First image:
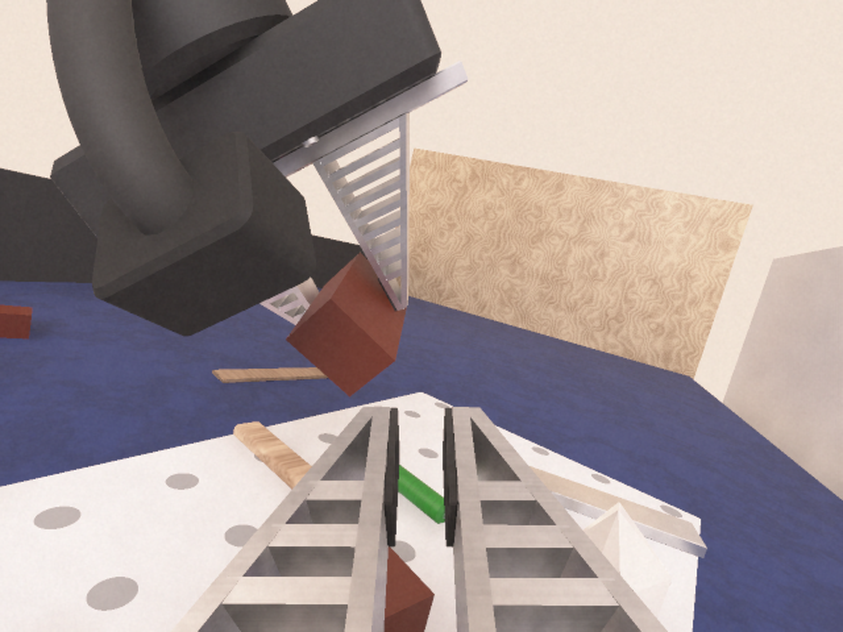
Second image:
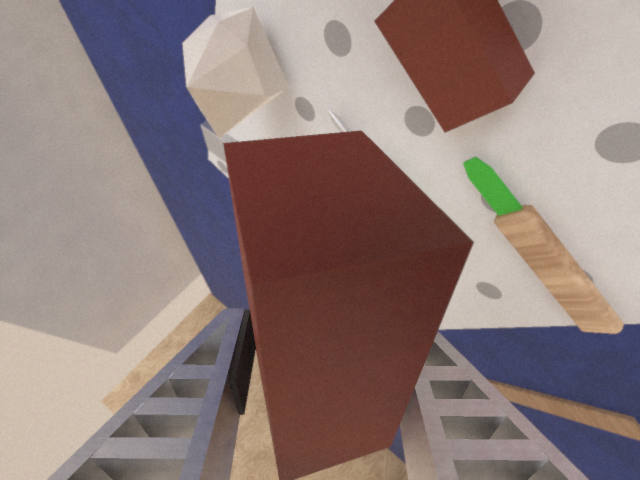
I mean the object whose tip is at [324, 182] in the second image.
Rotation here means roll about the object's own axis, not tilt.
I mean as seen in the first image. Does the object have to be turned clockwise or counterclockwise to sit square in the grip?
clockwise
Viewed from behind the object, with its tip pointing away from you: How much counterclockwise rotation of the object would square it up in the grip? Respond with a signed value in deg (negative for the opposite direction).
17.0
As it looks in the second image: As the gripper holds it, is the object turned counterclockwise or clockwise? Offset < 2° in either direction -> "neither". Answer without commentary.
counterclockwise
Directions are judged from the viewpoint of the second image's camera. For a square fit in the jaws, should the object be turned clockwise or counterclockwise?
clockwise
